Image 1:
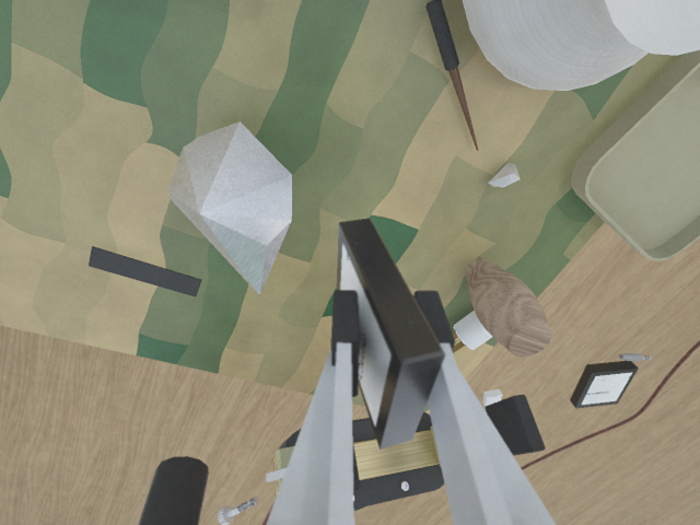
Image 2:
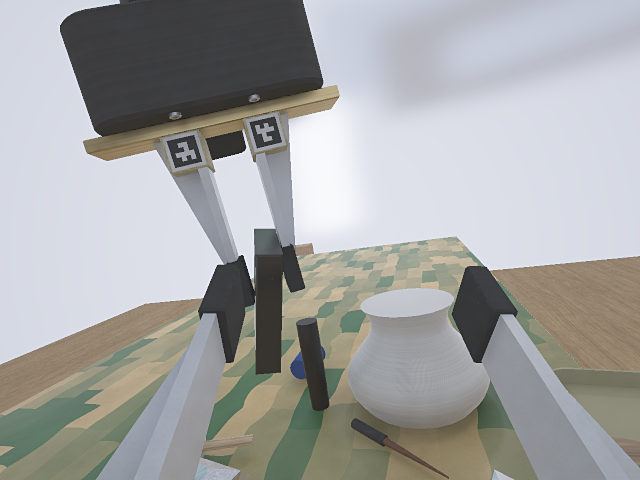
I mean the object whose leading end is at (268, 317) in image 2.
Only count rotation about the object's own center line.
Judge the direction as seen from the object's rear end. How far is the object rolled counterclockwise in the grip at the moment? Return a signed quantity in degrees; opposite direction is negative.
16

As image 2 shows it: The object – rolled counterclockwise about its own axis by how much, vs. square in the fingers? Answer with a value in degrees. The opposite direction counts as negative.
-16

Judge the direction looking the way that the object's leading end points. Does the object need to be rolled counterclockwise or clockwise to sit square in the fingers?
clockwise

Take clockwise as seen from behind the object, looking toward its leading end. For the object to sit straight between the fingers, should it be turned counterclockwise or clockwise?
clockwise
